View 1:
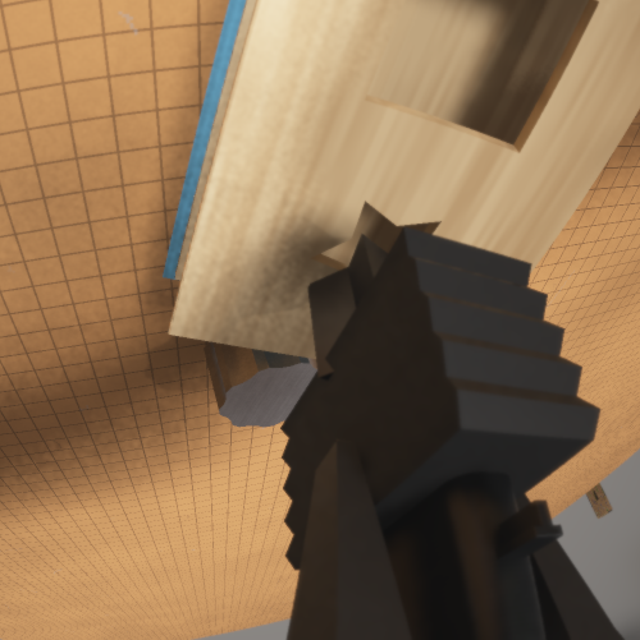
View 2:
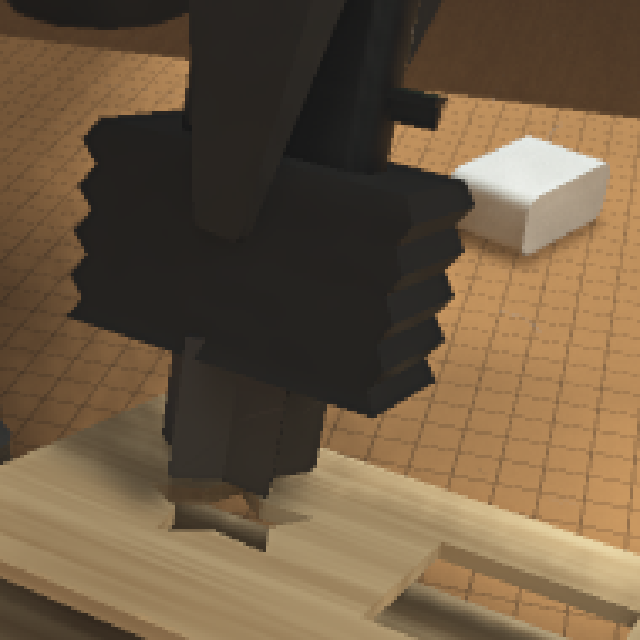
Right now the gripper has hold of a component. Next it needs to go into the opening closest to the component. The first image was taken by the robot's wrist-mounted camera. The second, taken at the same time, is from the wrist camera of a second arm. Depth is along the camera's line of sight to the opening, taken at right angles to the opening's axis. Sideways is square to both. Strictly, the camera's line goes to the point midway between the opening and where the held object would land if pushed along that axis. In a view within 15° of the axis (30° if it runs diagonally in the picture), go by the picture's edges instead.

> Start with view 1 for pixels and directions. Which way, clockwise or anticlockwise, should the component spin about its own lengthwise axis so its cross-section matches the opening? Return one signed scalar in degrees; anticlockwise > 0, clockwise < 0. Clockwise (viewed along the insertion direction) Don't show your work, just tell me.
1

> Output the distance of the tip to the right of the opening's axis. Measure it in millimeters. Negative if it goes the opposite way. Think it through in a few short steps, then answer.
Tip at (374, 281), opening at (380, 255)
Gap along the axis ≈ 6.4 mm
Pushed straight in, it lands at (368, 257)
Its miss has a component of 12.0 px to the left
Scale that way ≈ 5.29 px/mm
Offset = 12.0 / 5.29 = 2.3 mm
Final answer: -2.3
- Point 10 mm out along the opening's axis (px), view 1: (391, 293)
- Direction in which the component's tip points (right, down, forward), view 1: [0.02, -0.70, 0.71]
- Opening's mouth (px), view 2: (225, 511)
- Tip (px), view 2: (232, 464)
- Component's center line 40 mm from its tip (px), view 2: (276, 187)
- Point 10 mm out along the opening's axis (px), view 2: (235, 447)
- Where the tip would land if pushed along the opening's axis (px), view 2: (225, 504)
